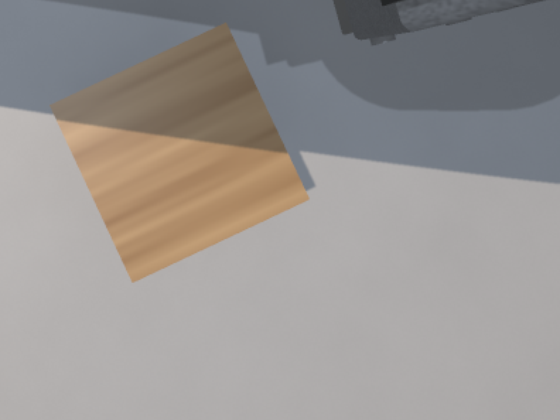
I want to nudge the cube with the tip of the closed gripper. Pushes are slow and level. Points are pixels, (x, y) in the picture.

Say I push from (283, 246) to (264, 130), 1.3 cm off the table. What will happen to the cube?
It slides, and turns counterclockwise by about 30° (seen from above).

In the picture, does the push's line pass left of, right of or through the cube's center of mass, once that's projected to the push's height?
Right of it

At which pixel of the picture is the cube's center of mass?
(172, 144)
